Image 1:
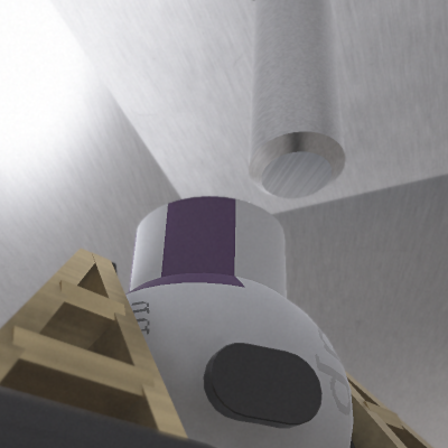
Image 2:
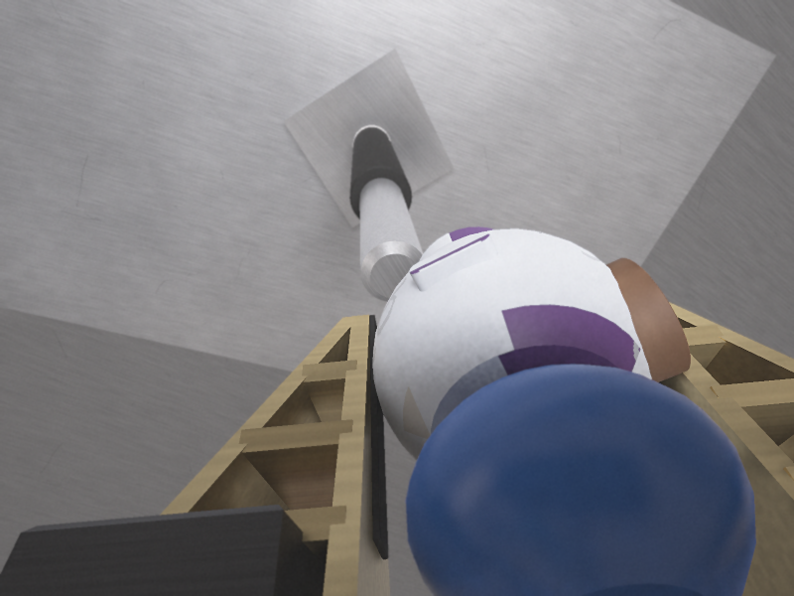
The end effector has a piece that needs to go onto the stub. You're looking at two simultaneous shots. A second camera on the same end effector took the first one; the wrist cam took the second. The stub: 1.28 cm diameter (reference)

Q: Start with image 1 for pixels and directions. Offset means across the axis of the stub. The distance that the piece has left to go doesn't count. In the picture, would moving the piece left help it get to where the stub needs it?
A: No
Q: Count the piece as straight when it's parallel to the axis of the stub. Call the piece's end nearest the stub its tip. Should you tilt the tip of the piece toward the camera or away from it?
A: away
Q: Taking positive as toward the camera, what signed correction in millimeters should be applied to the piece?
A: -5.0 mm
